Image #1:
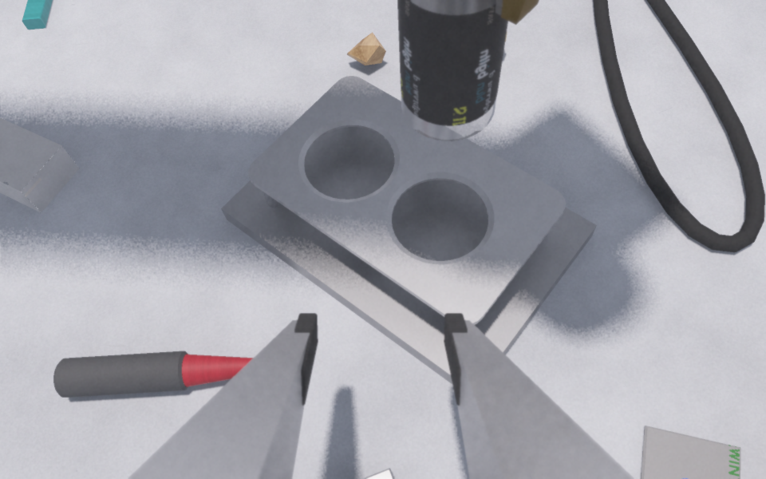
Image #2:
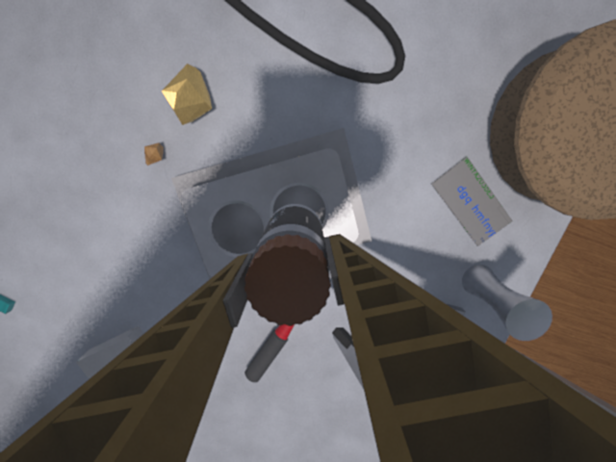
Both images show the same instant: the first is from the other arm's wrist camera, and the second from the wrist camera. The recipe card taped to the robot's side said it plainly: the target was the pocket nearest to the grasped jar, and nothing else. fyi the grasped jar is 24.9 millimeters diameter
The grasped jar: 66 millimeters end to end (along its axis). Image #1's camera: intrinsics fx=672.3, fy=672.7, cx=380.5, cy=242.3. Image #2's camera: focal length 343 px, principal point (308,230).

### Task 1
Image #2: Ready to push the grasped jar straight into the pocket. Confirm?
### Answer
Yes. It's lined up and straight, so guide it straight in.
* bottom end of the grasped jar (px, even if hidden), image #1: (447,108)
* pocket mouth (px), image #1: (439,216)
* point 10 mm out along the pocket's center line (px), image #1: (440,200)
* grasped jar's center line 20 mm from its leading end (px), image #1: (450,54)
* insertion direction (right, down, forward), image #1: [0.06, 0.48, 0.87]
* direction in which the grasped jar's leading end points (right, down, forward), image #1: [0.05, 0.49, 0.87]
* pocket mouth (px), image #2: (299,212)
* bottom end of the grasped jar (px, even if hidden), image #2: (295,229)
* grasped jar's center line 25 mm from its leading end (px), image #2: (293,245)
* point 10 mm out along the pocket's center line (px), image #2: (298,215)
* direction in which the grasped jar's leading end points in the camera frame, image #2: [0.00, -0.24, 0.97]
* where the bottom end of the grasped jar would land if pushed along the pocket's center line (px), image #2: (298,208)
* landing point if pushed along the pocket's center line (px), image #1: (443,212)
